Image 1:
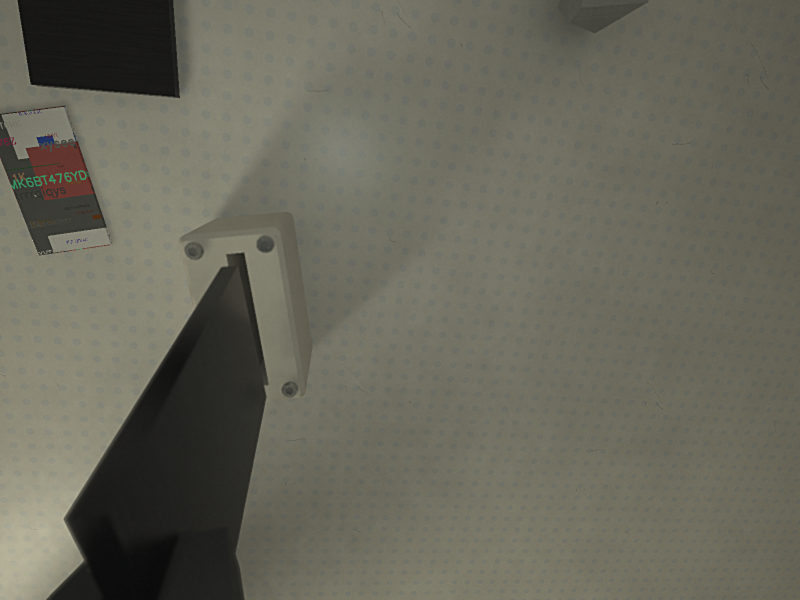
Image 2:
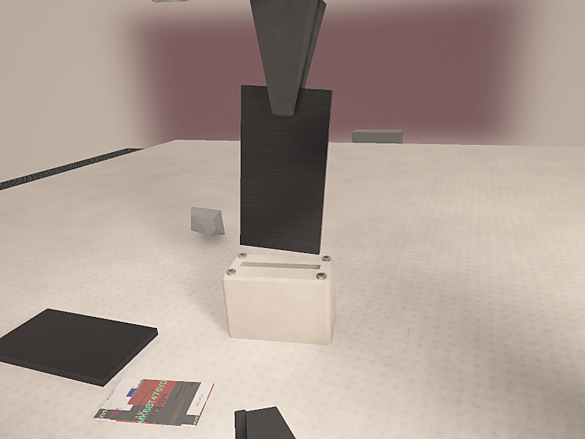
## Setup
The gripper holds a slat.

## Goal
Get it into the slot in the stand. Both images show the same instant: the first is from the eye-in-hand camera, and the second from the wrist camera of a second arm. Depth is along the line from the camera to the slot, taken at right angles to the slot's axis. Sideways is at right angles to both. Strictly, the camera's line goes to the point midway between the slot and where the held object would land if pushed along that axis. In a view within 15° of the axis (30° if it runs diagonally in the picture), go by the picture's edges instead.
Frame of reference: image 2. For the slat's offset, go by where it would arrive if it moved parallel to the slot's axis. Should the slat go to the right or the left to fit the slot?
It should go to the left.

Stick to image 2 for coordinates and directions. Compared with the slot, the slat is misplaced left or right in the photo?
Right

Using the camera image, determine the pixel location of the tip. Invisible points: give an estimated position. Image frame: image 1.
(245, 335)

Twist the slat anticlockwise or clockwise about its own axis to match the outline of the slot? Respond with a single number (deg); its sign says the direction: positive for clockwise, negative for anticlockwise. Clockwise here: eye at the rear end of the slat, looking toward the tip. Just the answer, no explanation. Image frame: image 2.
0

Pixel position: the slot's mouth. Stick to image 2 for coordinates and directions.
(279, 265)

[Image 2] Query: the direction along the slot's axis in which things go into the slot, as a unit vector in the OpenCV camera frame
[0.05, 0.94, 0.34]

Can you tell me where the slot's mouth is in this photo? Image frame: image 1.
(248, 322)

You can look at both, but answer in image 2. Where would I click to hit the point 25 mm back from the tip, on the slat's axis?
(281, 211)

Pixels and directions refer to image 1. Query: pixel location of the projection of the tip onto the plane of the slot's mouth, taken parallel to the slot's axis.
(251, 324)

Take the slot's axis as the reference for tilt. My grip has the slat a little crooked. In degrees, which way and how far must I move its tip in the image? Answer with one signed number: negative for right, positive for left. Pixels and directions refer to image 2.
-6°

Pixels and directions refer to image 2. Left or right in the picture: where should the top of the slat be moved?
Left

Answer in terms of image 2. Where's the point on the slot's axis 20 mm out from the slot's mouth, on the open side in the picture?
(277, 237)

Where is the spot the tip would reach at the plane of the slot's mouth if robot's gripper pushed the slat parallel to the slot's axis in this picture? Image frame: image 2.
(281, 264)

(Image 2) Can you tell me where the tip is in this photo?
(279, 248)

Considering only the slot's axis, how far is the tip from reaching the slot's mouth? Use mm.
12 mm

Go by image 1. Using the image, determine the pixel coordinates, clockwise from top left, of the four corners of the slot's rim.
(225, 254), (244, 252), (268, 385), (252, 387)

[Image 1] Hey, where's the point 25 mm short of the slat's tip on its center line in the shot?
(232, 375)

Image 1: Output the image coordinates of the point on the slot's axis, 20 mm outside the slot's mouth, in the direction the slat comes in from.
(236, 344)

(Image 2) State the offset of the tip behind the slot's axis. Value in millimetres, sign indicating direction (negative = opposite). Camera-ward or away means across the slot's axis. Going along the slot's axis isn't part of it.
1

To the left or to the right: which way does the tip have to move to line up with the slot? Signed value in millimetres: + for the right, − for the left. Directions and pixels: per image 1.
-1
